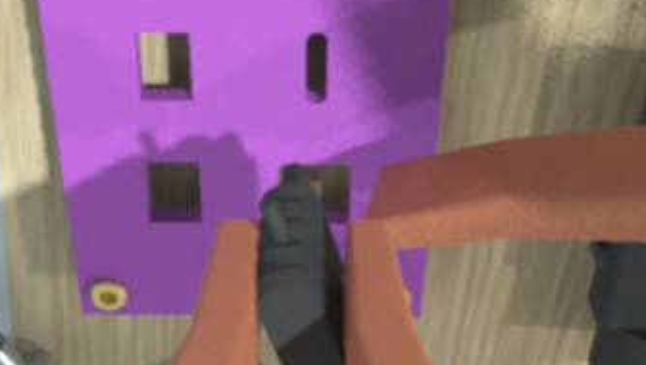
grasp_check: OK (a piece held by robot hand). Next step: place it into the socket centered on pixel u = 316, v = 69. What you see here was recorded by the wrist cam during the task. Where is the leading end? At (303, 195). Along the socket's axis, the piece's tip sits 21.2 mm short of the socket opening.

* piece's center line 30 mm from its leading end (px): (302, 338)
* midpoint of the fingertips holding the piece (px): (302, 269)
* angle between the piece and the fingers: 1 degree
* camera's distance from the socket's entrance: 16.7 cm
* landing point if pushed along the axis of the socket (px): (304, 119)
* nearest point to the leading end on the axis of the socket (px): (317, 141)
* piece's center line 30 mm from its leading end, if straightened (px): (302, 337)
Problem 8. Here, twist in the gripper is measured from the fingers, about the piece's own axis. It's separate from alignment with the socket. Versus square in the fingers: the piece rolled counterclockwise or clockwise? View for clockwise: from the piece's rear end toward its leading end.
counterclockwise
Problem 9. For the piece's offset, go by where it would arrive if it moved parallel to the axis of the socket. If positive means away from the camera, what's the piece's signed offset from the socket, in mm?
+9.0 mm
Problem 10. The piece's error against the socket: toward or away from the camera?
Away
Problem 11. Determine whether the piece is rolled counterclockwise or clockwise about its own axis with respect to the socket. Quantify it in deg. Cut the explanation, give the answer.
counterclockwise, 18 degrees
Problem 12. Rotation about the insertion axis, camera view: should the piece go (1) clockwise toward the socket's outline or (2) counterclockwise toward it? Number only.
1
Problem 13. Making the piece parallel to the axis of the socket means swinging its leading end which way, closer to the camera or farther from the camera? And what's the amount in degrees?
0 degrees
